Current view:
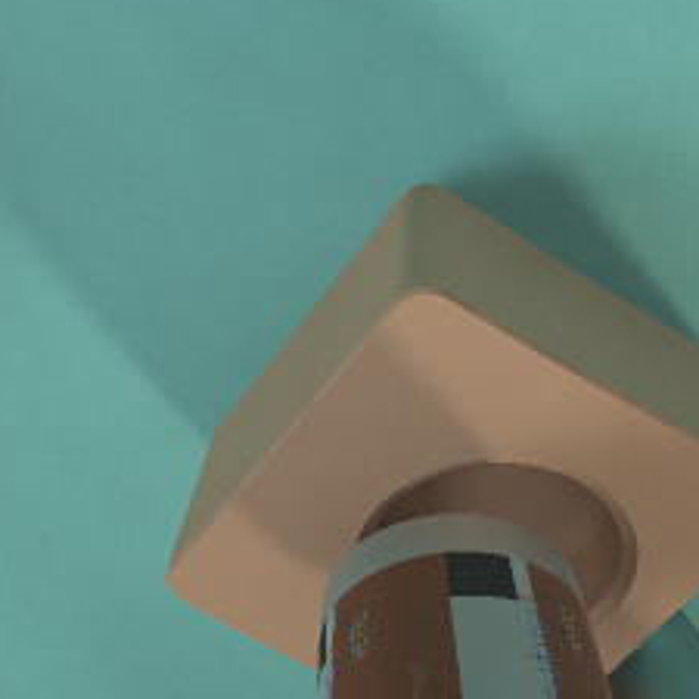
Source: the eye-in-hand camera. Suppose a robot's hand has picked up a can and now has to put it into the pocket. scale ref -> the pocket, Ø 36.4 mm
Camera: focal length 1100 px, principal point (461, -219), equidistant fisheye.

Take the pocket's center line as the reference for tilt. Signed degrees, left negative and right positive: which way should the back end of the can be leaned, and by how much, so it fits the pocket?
-3°
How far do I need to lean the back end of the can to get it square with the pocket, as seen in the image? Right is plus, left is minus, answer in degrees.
-3°
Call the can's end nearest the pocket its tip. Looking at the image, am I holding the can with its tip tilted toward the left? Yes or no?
Yes
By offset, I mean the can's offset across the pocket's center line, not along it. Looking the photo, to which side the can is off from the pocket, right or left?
Left
